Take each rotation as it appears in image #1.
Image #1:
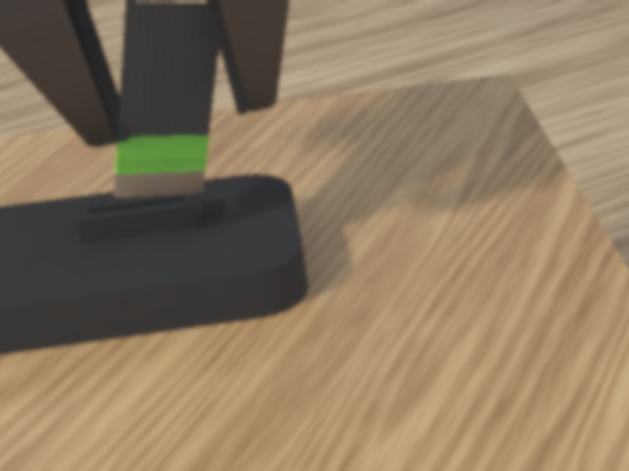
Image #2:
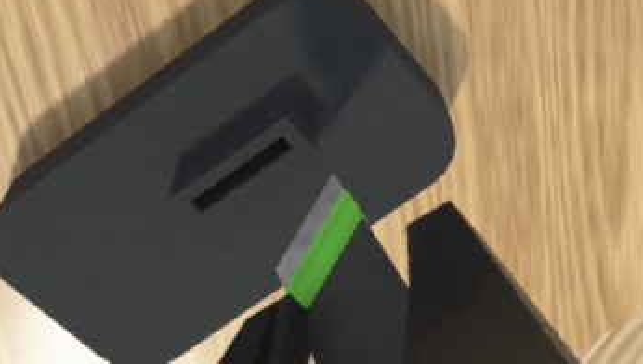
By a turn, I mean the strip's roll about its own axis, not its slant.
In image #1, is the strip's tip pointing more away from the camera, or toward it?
Away
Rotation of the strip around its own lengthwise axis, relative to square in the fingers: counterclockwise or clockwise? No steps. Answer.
Counterclockwise
